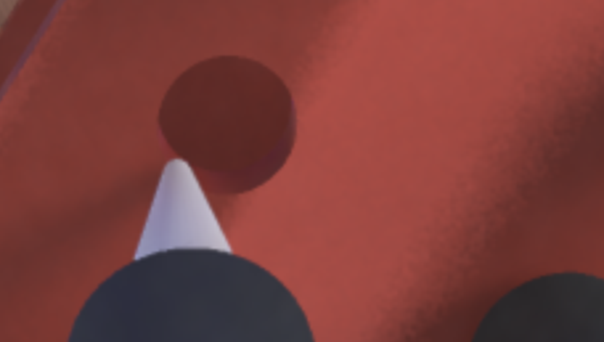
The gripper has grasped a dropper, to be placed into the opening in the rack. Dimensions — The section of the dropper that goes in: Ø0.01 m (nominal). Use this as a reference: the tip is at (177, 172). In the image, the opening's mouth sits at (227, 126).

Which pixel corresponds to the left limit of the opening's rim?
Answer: (157, 135)
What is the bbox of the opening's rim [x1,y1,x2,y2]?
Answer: [157, 55, 297, 195]
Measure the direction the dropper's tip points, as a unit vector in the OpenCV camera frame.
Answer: [0.00, -0.50, 0.87]
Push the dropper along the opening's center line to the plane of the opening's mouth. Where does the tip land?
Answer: (176, 168)
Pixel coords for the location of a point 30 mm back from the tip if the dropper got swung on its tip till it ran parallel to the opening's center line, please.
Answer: (187, 319)
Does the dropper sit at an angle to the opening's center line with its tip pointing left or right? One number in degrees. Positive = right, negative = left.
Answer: 0
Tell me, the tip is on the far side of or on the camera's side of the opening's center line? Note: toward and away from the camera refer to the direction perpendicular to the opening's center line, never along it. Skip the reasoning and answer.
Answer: far side
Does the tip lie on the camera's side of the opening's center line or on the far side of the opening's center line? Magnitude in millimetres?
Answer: far side, 3 mm
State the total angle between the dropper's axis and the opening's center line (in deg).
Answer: 0°
